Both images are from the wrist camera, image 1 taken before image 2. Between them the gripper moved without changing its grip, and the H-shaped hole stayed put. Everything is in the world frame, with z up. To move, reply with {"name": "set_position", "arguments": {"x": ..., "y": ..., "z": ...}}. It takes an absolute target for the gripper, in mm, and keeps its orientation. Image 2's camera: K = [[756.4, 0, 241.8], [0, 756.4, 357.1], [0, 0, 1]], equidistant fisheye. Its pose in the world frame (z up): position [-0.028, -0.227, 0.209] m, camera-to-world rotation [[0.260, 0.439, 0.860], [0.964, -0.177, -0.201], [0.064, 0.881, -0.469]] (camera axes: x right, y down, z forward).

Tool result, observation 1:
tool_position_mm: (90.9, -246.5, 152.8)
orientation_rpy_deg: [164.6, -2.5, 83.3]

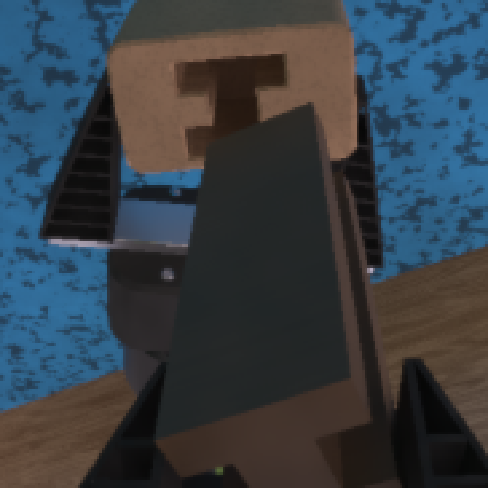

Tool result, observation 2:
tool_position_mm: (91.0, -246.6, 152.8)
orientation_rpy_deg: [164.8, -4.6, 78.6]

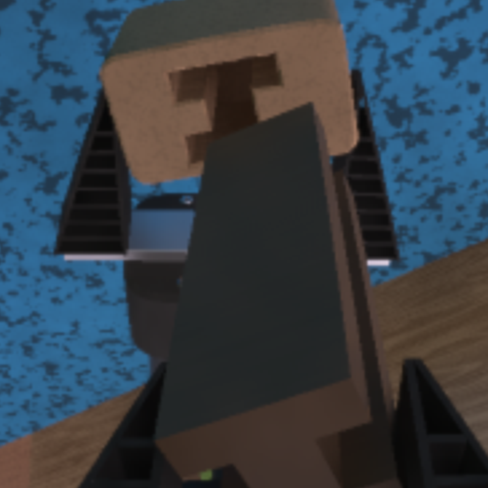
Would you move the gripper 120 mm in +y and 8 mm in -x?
{"name": "set_position", "arguments": {"x": 83.0, "y": -126.6, "z": 152.8}}

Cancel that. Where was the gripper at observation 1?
(90.9, -246.5, 152.8)
